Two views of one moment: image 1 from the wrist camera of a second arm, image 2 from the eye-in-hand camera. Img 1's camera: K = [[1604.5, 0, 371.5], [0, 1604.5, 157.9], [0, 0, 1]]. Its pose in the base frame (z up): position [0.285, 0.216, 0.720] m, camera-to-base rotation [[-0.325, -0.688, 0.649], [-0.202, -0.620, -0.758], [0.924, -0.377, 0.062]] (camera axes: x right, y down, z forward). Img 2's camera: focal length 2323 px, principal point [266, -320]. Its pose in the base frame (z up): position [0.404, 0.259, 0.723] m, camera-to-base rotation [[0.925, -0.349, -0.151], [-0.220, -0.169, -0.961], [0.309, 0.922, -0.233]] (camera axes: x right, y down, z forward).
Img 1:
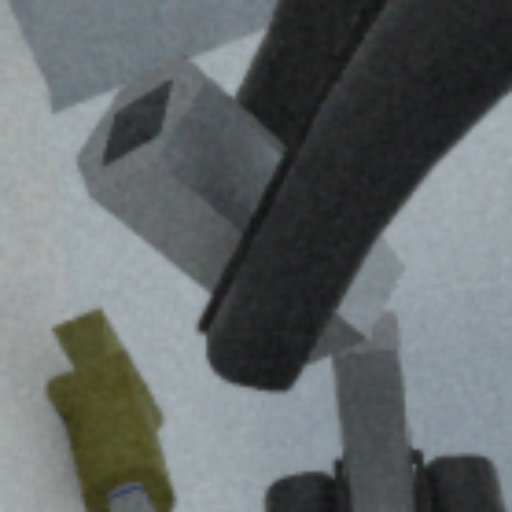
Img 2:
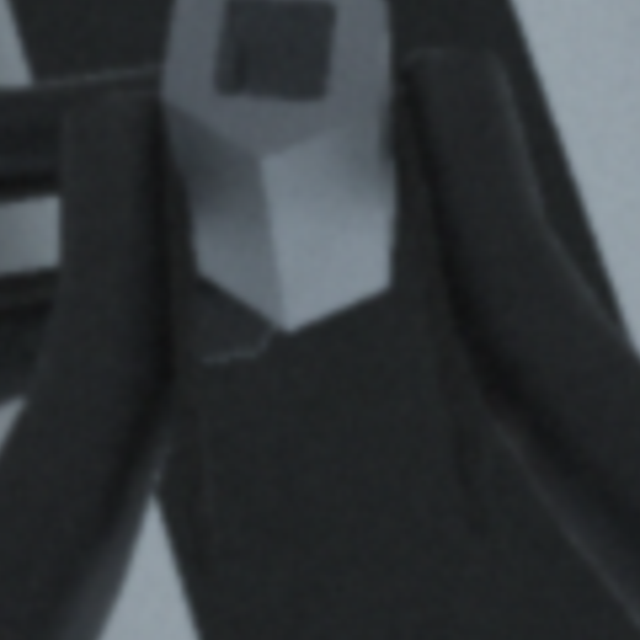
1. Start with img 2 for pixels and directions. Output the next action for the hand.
Tilt the held hex adapter's back end 13.3° right and 32.6° down in the image, pivoting on its leading end. Twist it 15.1° counterclockwise, as seen from its back end. Move the held hex adapter 1.4 mm down in the image. Then slide it straight on.
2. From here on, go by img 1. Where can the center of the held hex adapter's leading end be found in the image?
[343, 299]
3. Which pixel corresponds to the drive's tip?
[363, 332]
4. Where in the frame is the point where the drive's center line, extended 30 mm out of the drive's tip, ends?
[328, 22]
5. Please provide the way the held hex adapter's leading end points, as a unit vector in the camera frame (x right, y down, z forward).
[0.62, 0.59, 0.52]
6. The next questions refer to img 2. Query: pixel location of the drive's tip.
[291, 241]
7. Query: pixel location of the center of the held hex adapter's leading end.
[299, 229]
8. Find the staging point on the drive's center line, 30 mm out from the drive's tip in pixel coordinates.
[401, 328]
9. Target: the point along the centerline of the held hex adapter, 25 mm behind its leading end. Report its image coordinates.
[276, 56]
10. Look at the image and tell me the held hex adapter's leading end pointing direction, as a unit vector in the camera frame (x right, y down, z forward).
[0.07, 0.60, 0.80]
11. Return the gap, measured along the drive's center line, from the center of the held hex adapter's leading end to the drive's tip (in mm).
3.8 mm
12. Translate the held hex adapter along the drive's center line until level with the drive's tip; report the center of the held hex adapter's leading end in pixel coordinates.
[287, 221]
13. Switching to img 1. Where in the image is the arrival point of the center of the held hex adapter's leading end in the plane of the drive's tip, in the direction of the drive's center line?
[347, 335]
